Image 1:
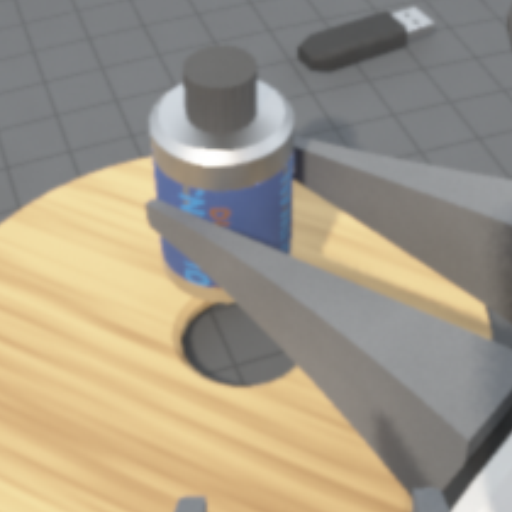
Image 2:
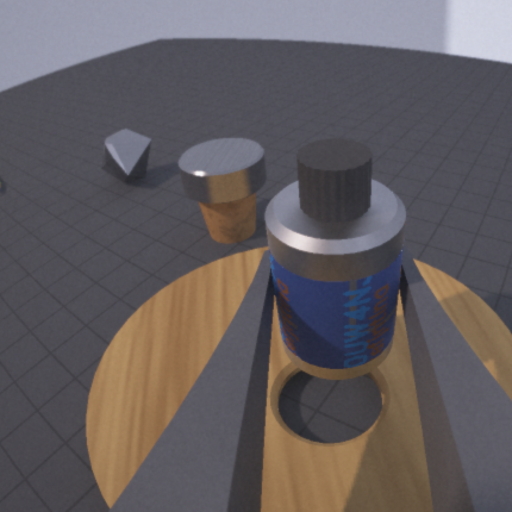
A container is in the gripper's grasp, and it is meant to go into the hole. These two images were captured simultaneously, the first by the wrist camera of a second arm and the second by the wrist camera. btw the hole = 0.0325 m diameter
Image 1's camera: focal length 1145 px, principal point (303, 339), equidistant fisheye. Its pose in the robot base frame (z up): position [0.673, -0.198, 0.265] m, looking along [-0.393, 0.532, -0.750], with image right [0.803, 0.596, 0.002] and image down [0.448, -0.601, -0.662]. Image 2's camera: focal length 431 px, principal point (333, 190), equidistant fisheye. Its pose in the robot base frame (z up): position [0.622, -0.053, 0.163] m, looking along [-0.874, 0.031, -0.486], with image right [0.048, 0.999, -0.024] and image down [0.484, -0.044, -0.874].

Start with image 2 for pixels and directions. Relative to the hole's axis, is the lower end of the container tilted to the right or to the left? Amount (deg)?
0°
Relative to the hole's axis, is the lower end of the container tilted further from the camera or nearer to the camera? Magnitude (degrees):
1° further
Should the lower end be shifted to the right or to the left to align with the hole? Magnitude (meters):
0.003 m left
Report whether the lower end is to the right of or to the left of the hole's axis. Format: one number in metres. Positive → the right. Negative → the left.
+0.003
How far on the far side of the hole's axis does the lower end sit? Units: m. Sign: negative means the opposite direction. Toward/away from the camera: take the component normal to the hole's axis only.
+0.007
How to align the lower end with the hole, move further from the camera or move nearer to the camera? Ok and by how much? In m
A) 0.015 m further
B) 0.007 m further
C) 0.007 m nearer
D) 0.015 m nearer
C
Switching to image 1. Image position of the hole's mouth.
(244, 331)
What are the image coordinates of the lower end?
(226, 261)
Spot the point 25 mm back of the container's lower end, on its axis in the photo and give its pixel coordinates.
(223, 184)
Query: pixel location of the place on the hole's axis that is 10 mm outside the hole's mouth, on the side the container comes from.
(242, 303)
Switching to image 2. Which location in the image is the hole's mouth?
(329, 394)
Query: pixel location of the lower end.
(337, 339)
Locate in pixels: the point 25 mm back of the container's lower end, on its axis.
(336, 274)
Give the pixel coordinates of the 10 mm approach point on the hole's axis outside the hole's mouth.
(328, 375)
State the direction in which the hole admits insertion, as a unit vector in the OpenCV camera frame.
[0.02, 0.87, 0.49]
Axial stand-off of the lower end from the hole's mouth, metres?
0.018 m
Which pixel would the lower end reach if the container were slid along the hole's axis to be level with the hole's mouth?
(338, 375)
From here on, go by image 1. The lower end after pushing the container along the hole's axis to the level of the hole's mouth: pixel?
(230, 311)
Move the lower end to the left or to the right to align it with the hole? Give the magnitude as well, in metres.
0.003 m right
